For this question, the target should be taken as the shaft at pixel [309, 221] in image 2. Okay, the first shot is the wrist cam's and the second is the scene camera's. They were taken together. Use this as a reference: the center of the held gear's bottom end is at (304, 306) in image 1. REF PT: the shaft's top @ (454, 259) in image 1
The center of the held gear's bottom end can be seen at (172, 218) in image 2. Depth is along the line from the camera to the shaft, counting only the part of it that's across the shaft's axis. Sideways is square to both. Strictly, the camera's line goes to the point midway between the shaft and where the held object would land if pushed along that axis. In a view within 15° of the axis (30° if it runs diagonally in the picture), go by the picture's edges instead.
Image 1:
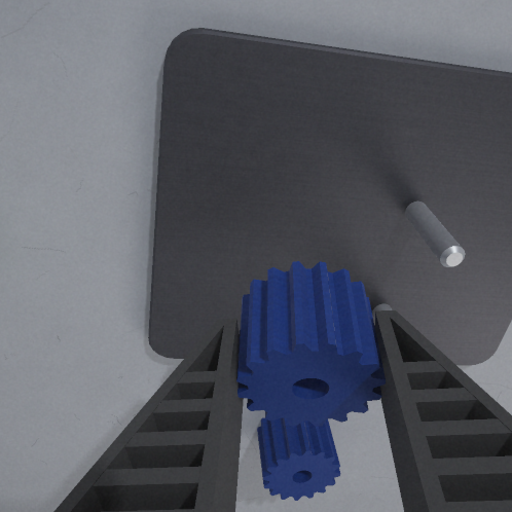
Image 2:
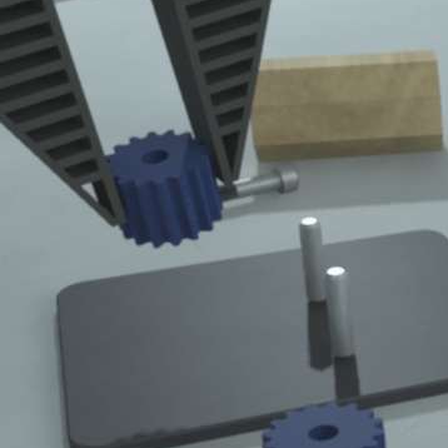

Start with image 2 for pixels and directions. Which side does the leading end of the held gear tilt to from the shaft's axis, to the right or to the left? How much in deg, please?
Right, 5 degrees
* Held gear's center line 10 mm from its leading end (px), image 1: (307, 349)
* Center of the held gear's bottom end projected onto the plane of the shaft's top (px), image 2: (177, 252)
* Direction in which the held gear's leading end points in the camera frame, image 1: [0.01, -0.61, 0.79]
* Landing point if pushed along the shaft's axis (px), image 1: (296, 278)

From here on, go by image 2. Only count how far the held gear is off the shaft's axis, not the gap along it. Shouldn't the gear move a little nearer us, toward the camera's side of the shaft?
No

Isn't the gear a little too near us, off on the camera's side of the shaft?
Yes
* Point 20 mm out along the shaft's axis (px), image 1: (504, 322)
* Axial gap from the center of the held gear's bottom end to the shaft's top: 9.1 mm
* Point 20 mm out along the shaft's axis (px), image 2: (301, 148)

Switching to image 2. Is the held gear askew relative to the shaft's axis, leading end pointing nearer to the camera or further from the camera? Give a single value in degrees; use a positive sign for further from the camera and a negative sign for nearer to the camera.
11

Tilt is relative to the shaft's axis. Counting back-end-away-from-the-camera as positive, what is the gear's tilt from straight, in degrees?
-11 degrees

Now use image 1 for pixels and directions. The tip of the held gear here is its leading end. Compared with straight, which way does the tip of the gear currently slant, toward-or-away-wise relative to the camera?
Toward the camera

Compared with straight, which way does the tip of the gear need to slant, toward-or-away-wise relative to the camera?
Away from the camera
